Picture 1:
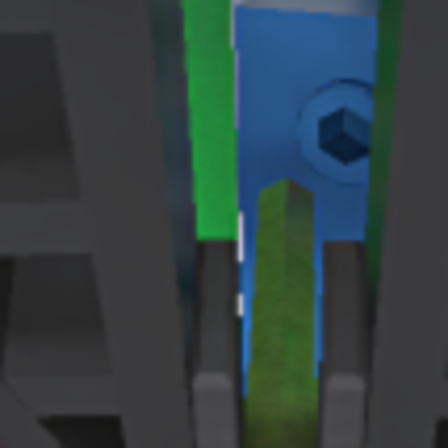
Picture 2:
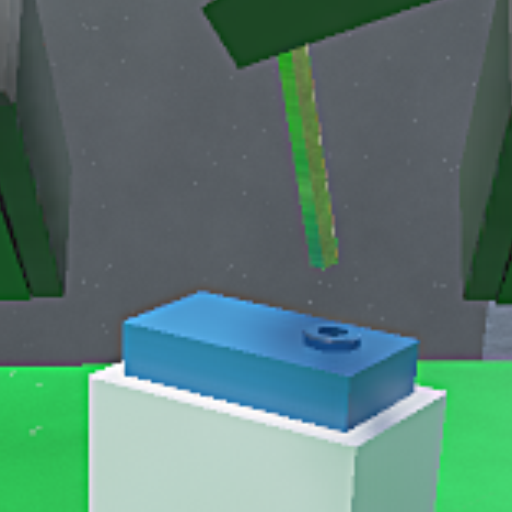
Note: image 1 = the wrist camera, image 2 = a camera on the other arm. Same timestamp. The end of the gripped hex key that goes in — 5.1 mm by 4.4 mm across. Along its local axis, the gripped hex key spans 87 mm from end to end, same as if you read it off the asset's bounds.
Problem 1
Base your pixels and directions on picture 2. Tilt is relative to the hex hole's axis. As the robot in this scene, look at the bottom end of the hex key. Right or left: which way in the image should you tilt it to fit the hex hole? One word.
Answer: left

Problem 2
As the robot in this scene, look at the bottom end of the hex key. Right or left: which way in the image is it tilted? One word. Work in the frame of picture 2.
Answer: right

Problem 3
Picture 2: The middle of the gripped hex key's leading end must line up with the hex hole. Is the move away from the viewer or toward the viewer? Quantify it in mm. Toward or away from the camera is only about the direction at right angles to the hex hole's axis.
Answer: 2.6 mm toward

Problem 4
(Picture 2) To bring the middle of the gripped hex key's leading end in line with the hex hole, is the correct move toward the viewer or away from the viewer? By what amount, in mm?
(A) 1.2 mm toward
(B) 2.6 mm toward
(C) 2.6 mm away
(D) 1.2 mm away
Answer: B

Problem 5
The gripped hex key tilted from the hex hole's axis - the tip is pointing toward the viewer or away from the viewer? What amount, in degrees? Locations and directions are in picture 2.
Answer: 18° away

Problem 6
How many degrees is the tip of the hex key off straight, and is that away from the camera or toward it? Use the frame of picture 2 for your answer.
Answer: 18°, away from the camera

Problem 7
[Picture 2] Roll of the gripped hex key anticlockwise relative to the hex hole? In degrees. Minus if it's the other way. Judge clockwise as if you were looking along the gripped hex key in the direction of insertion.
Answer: -1

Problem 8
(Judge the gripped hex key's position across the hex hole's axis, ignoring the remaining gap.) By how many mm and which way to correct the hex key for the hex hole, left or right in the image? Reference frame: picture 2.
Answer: 2.1 mm right

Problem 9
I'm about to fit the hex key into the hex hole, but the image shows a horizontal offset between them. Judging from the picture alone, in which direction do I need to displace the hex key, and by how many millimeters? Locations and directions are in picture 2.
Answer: Right, 2.1 mm.
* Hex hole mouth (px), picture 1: [345, 136]
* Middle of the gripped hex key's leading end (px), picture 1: [286, 204]
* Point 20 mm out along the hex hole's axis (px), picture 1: [257, 205]
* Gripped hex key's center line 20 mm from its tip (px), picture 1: [284, 298]
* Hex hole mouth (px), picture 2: [332, 331]
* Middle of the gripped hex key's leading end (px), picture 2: [324, 261]
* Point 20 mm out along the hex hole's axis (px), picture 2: [341, 208]
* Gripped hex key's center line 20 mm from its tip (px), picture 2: [307, 148]
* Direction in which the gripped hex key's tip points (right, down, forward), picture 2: [0.17, 0.69, 0.70]
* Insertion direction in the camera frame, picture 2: [-0.04, 0.88, 0.48]
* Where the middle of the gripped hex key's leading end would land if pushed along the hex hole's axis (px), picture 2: [320, 325]
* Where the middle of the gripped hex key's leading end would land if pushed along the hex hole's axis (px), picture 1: [331, 167]
